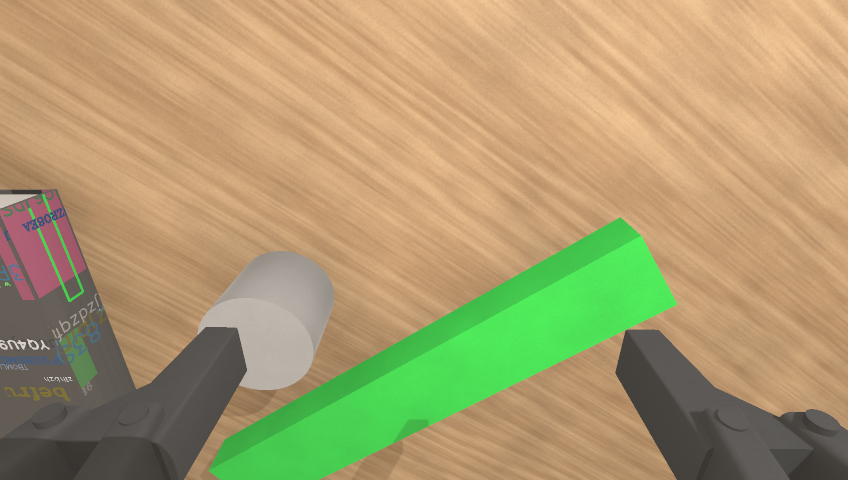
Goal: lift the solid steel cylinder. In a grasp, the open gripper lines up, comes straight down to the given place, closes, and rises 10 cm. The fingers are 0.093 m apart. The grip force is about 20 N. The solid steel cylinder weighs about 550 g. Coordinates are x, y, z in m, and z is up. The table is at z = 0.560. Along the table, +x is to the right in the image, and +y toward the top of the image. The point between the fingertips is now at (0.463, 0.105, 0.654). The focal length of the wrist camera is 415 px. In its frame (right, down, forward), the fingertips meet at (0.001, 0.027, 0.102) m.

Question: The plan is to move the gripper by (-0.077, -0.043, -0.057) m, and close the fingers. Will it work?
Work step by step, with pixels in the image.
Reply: Open fingertips: (135, 340) and (357, 341)
Their height above the table: 0.037 m
Way in: clear.
The fingers overlap it by 0.004 m from their tips.
Width at the pads: 0.046 m
Once gripped, the pads press on it head-on.
Weight: about 550 g
Center of mass: (273, 317), 0.000 m horizontally from the middle of where it's gripped
The pads can hold that.
Answer: Yes.
